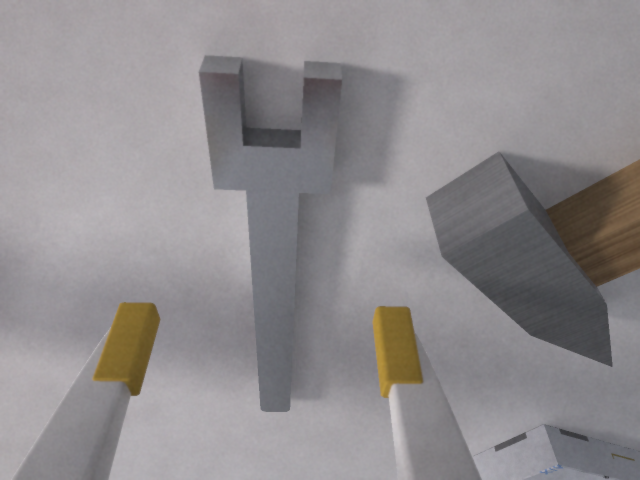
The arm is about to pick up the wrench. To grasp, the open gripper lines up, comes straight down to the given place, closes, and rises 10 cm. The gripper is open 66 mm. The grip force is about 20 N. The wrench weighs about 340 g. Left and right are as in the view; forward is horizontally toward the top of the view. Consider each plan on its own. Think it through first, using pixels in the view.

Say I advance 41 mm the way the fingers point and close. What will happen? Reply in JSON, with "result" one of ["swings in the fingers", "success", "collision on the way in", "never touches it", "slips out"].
Open fingertips: [184, 219] and [363, 223]
Their height above the table: 5 mm
Way in: clear.
The fingers overlap it by 5 mm from their tips.
Width at the pads: 17 mm
Once gripped, the pads press on it head-on.
Weight: about 340 g
Center of mass: [274, 284], 37 mm horizontally from the middle of where it's gripped
The pads can hold that.
Answer: {"result": "success"}

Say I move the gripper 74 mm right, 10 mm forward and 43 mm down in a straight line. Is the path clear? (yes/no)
Path of the gripper's tip: [267, 312] to [477, 195]
Height above the table: 46 mm to 3 mm
After 34 mm, a finger hits the hammer at [483, 272].
Answer: no

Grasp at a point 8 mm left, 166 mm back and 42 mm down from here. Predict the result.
Open fingertips: [227, 411] and [332, 411]
Their height above the table: 4 mm
Way in: clear.
Between the pads: nothing. They close 10 mm to the side of it.
Answer: The fingers miss it, and close on air.

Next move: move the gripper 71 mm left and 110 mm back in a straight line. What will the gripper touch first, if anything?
Path of the gripper's tip: [267, 312] to [137, 449]
Height above the table: 46 mm to 46 mm
Nothing is in the way.
Answer: Nothing

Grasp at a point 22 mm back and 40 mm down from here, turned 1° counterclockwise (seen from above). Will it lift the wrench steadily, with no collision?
Open fingertips: [196, 262] and [360, 263]
Their height above the table: 6 mm
Way in: clear.
The fingers overlap it by 5 mm from their tips.
Width at the pads: 17 mm
Once gripped, the pads press on it head-on.
Weight: about 340 g
Center of mass: [274, 284], 15 mm horizontally from the middle of where it's gripped
The pads can hold that.
Answer: Yes.

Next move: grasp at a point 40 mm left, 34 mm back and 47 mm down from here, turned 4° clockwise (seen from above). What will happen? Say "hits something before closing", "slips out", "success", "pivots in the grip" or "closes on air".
Open fingertips: [110, 266] and [265, 275]
Their height above the table: -1 mm
Way in: a finger hits the wrench at [264, 299].
Answer: hits something before closing
